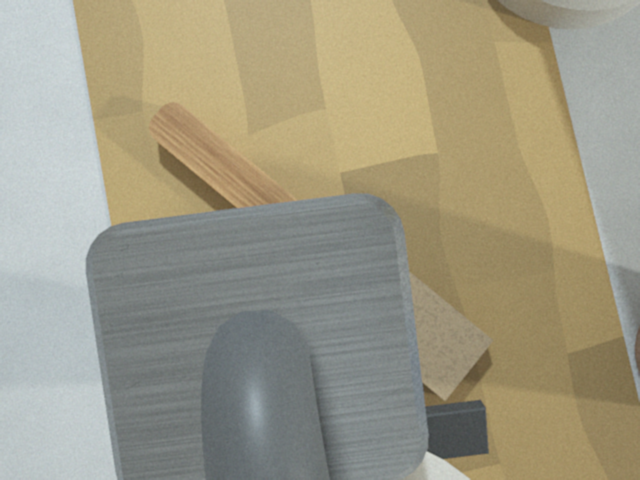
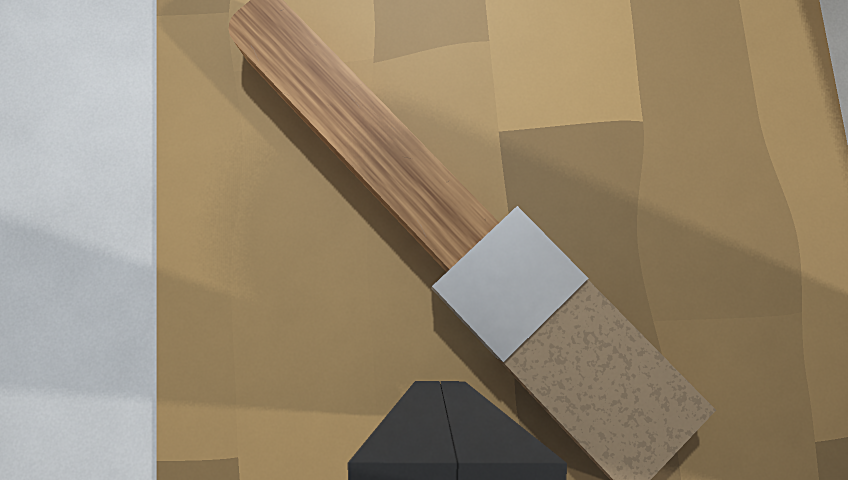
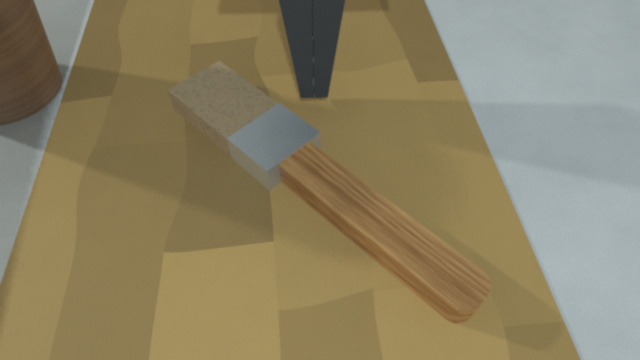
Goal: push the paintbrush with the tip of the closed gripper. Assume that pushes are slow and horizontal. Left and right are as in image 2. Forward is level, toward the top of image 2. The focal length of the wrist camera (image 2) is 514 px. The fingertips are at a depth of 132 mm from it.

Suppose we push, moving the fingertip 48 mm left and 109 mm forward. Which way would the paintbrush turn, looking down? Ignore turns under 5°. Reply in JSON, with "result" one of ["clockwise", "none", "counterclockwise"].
{"result": "clockwise"}

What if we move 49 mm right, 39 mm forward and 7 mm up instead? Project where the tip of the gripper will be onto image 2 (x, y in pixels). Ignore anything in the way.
(630, 254)

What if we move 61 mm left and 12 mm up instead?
(179, 418)
